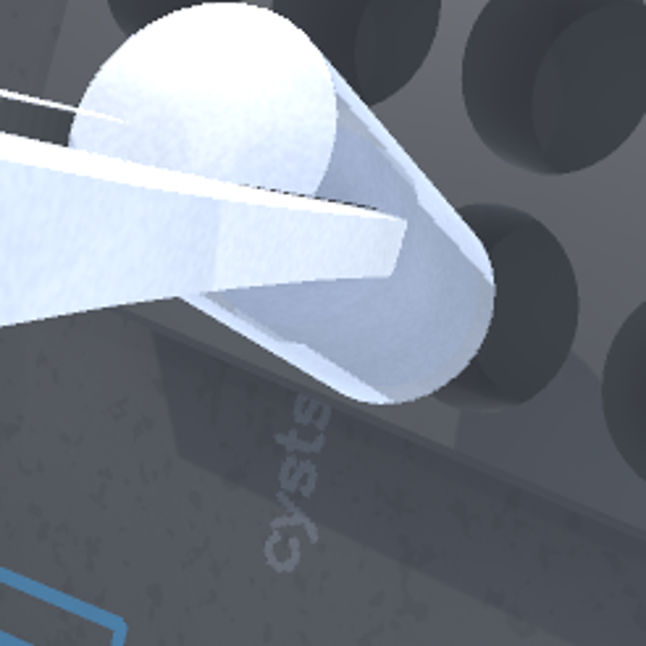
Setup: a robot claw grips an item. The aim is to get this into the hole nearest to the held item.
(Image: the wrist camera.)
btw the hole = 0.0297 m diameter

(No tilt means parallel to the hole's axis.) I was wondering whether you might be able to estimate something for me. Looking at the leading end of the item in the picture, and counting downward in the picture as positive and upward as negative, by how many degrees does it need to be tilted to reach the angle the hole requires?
-15°
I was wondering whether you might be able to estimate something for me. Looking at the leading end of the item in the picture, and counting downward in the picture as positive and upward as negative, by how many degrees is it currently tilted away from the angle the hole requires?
+15°
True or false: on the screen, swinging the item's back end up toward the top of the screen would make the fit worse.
True
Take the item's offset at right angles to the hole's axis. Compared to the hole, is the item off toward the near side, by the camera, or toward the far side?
Toward the far side, 3 mm.
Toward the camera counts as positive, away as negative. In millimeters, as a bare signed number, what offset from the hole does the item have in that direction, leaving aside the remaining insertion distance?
-3
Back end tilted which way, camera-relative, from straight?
Toward the camera.
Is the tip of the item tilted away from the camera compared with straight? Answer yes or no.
yes
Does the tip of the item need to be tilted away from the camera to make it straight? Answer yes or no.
no
